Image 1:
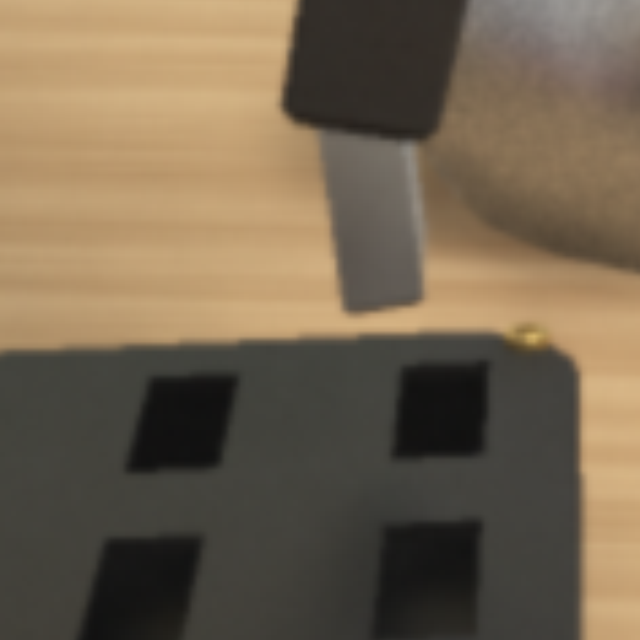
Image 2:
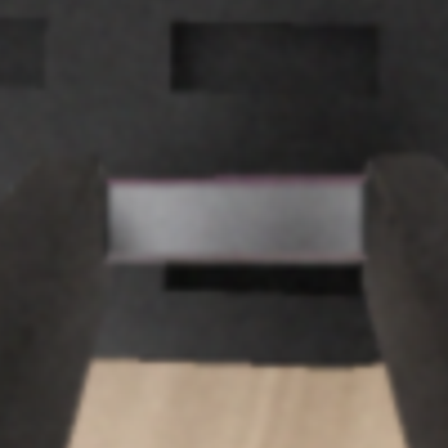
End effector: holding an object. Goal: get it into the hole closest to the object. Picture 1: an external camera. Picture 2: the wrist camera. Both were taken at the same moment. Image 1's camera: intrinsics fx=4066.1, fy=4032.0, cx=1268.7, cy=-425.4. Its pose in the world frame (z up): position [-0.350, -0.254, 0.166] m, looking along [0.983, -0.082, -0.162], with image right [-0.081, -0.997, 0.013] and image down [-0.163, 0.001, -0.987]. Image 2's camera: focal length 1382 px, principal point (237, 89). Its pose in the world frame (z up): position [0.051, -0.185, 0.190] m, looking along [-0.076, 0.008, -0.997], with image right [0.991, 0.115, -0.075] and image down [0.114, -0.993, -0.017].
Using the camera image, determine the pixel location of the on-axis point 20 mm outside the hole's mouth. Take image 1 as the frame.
(437, 218)
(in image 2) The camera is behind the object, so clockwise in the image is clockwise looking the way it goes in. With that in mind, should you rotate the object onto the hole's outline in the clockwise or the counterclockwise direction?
Rotate it in the clockwise direction.
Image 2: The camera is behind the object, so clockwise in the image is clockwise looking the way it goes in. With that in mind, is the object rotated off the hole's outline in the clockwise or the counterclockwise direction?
It's rotated off in the counterclockwise direction.
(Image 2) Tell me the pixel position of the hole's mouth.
(268, 258)
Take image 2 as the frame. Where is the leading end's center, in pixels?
(246, 227)
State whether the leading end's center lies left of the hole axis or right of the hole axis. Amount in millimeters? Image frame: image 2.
Left, 1.8 mm
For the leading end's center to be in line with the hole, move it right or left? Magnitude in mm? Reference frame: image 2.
Right, 1.8 mm
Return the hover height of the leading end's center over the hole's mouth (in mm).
15.2 mm
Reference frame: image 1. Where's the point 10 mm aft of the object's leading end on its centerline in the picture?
(372, 177)
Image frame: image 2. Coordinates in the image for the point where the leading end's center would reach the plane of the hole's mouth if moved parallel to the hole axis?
(254, 217)
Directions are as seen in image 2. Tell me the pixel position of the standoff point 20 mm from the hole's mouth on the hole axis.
(259, 276)
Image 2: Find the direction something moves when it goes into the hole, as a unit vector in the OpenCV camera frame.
[0.07, 0.02, 1.00]
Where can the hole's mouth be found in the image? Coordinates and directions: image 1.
(441, 408)
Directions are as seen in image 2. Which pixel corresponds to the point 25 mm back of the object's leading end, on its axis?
(236, 220)
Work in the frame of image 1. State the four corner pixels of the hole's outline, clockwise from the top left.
(400, 365), (489, 361), (485, 455), (390, 460)
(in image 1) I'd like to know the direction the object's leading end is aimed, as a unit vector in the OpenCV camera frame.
[0.10, 0.98, 0.15]
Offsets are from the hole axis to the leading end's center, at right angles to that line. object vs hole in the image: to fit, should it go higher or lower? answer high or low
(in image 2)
low
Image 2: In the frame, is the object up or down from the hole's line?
It's up from the line in the frame.
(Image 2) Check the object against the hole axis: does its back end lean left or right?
Right
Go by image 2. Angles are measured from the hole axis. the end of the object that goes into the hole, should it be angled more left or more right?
right
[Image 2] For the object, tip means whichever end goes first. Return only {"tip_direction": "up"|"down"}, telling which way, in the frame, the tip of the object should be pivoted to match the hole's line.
{"tip_direction": "up"}
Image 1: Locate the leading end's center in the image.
(386, 273)
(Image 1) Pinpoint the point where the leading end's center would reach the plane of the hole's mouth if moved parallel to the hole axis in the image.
(389, 418)
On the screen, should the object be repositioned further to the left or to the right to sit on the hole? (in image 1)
It should be repositioned further to the right.
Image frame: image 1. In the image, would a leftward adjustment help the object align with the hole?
No
